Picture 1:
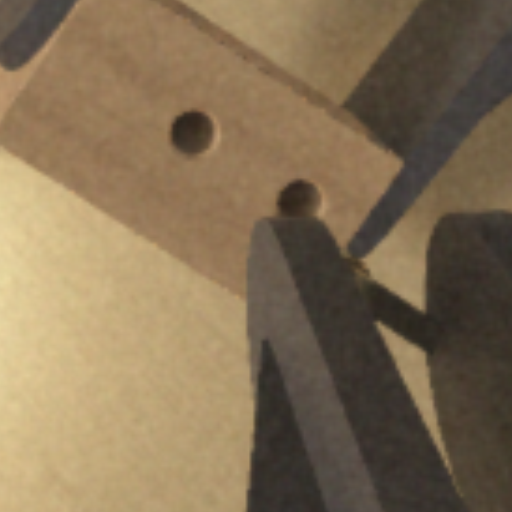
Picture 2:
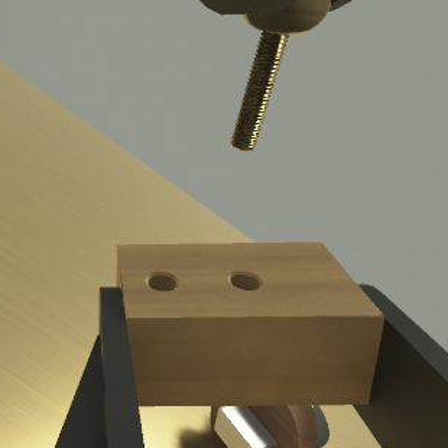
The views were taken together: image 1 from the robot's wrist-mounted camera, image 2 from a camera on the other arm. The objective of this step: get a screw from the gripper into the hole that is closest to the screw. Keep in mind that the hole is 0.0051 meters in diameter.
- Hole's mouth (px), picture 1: (194, 134)
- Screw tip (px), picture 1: (279, 235)
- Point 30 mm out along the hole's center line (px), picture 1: (266, 243)
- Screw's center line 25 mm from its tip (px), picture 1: (371, 297)
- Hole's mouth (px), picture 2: (245, 280)
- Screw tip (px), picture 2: (242, 145)
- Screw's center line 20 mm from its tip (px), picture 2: (276, 27)
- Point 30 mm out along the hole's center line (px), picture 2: (259, 119)
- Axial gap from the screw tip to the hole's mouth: 25.7 mm
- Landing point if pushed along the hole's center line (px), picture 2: (231, 281)
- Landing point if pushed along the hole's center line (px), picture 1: (215, 143)
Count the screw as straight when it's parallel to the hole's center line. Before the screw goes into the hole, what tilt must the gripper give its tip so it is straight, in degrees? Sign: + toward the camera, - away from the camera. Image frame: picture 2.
+7.5°
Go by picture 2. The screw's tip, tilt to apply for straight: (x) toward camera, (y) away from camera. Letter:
x
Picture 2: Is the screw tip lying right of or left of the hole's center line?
Left
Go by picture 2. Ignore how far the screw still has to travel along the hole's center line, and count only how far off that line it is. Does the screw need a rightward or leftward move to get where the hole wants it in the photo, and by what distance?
Rightward, 2.3 mm
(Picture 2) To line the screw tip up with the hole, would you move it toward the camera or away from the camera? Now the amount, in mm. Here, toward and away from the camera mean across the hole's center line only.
Away, 1.2 mm
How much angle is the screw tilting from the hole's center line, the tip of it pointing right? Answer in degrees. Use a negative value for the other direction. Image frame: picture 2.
-10.0
